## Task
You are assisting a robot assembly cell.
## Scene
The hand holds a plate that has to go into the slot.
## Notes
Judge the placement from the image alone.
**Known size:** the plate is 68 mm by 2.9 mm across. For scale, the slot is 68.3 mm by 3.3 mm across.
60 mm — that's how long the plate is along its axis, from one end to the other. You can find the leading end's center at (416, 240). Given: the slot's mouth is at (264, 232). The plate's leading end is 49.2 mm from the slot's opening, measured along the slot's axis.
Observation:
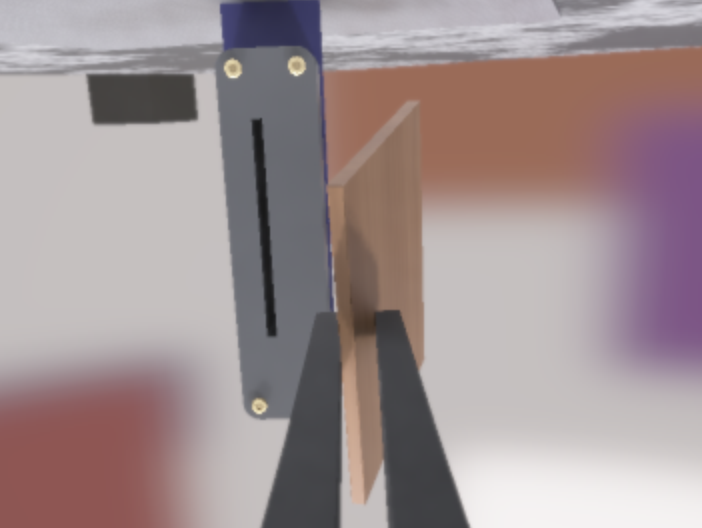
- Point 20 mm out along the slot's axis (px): (257, 243)

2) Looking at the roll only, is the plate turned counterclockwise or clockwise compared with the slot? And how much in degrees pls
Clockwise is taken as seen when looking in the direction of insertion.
0°
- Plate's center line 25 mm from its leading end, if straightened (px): (425, 260)
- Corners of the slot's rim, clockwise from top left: (251, 118), (262, 118), (277, 336), (267, 336)

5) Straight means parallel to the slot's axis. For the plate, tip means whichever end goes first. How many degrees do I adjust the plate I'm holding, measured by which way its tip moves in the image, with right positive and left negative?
-16°
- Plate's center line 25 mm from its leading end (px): (393, 282)
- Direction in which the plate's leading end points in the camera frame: [0.29, -0.48, 0.83]
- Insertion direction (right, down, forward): [0.01, -0.30, 0.95]
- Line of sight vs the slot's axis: 11°
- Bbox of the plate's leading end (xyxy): [407, 101, 424, 358]
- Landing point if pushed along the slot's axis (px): (404, 212)

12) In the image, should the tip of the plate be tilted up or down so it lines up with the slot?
down

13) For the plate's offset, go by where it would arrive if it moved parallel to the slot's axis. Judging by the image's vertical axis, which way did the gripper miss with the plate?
Up

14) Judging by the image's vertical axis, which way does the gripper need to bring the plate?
Down
